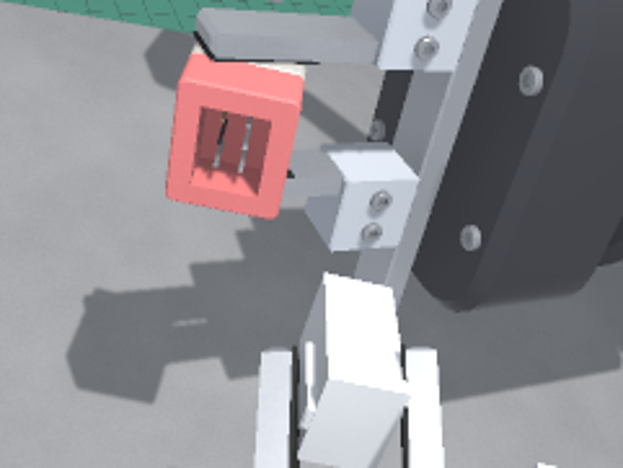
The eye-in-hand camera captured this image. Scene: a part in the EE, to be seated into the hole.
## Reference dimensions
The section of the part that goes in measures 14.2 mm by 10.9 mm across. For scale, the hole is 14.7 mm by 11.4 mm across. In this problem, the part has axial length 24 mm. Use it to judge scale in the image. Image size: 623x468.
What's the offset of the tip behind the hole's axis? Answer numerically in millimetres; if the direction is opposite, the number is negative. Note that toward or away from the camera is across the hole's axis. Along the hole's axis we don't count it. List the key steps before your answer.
Tip at (344, 314), hole at (230, 153)
Gap along the axis ≈ 17.6 mm
Pushed straight in, it lands at (345, 250)
Its miss has a component of 80.8 px away from the viewer
Scale that way ≈ 4.99 px/mm
Offset = 80.8 / 4.99 = 16.2 mm
So: +16.2
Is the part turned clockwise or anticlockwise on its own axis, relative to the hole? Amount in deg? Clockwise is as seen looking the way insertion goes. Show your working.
Across its tip, its midline runs from (311, 306) to (377, 321)
Matched to the hole, that would run from (311, 309) to (377, 319)
So it's rolled about 5° clockwise
So: 5 degrees clockwise
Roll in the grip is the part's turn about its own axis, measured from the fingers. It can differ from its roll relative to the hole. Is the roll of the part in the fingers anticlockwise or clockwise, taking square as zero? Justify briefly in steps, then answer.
Across its tip, its midline runs from (311, 306) to (377, 321)
Square in the fingers, that would run from (310, 315) to (378, 312)
So it's rolled about 19° clockwise
So: Clockwise
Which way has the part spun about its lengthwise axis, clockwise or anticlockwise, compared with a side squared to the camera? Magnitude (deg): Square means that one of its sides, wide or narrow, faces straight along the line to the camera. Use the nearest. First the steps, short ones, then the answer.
Across its tip, its midline runs from (311, 306) to (377, 321)
Square to the camera, that would run from (310, 316) to (378, 311)
So it's rolled about 20° clockwise
So: 20 degrees clockwise
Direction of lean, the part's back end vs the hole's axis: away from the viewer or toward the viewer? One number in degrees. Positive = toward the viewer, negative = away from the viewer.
+1
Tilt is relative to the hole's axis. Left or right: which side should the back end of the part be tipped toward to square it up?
Left
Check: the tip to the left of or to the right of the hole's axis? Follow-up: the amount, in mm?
21.6 mm right
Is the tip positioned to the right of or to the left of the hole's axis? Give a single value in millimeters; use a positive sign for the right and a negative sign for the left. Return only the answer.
+21.6
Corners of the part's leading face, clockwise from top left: (324, 271), (391, 287), (363, 353), (299, 340)
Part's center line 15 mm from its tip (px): (349, 379)
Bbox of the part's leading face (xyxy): [299, 271, 391, 353]
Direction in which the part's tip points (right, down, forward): [-0.04, -0.56, 0.83]
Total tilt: 3 degrees
